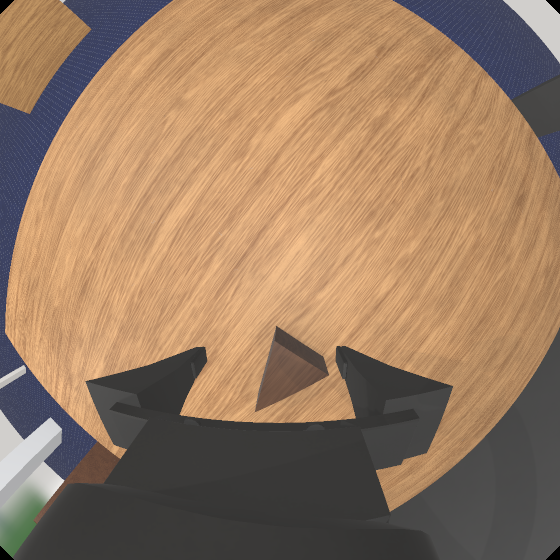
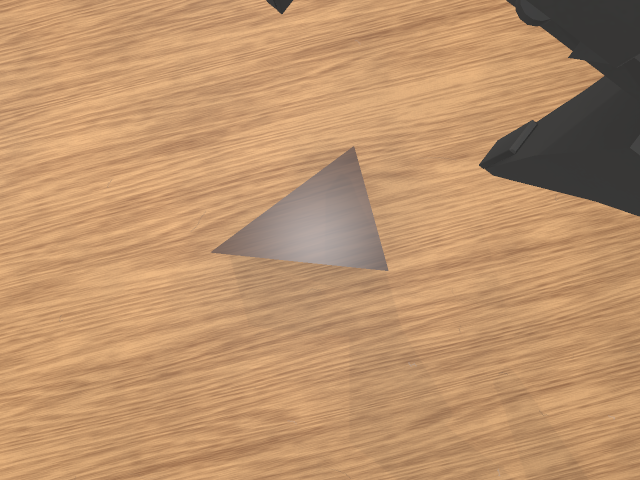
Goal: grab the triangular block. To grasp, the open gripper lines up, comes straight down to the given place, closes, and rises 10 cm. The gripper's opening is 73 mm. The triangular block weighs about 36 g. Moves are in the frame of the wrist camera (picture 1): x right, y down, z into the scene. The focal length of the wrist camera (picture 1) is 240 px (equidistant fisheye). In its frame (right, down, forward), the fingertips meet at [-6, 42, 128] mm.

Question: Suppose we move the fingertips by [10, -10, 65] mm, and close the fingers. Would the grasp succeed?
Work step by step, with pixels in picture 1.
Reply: Open fingertips: [240, 319] and [329, 317]
Their height above the table: 12 mm
Way in: clear.
Between the pads: nothing. They close 6 mm to the side of it.
Answer: No.
